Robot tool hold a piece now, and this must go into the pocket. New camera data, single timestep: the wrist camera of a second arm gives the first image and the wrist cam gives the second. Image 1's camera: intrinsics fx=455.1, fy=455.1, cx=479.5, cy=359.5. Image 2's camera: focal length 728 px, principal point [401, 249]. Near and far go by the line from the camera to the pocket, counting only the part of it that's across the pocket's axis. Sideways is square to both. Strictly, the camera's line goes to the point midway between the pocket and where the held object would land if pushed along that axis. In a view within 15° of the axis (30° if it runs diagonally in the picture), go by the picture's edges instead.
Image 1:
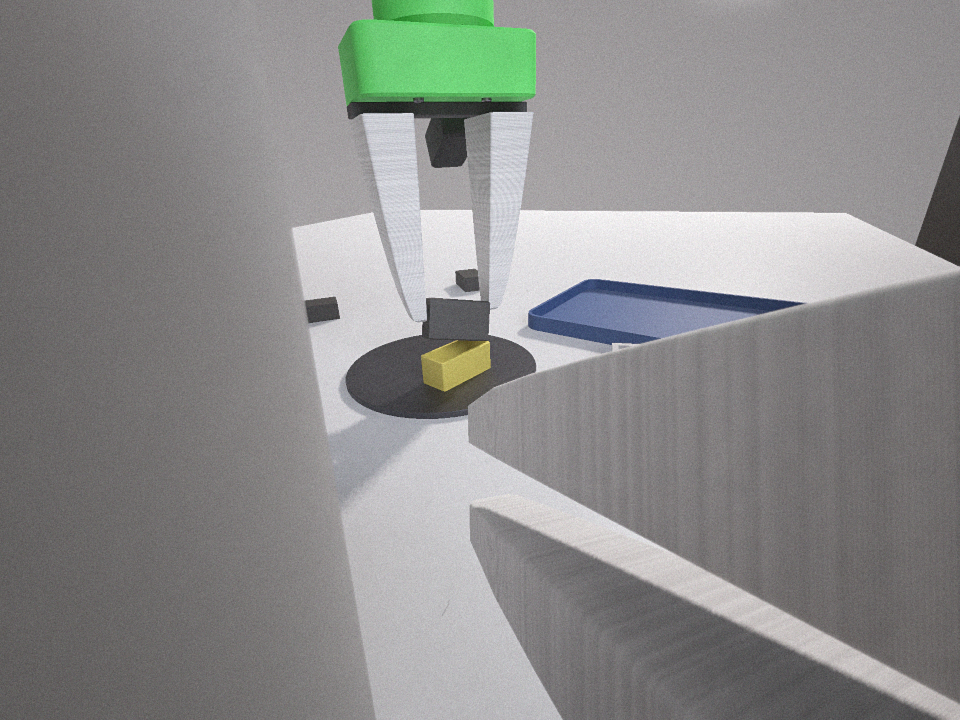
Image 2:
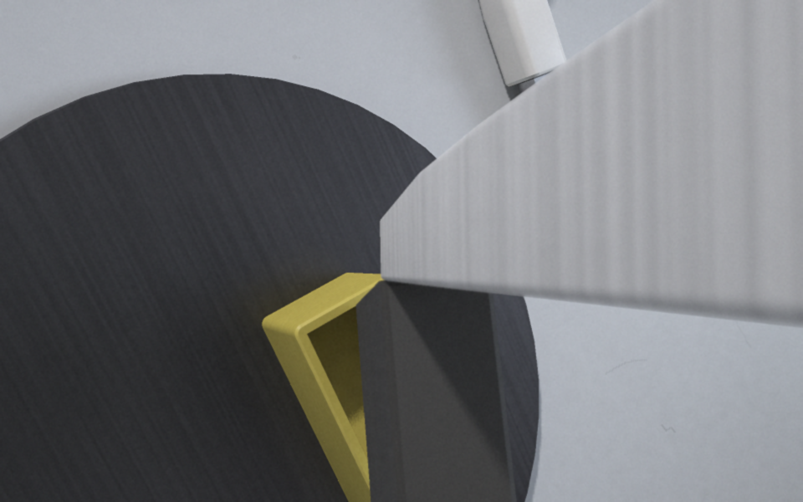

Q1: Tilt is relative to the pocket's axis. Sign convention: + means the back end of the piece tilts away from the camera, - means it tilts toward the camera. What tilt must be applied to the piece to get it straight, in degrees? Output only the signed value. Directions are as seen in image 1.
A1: -18.4

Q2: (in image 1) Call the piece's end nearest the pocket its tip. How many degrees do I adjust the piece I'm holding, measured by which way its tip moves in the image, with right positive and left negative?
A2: 6.3°

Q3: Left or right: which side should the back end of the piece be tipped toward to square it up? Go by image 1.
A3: Left

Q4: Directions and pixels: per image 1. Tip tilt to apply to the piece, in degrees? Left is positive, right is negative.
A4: -6.3°
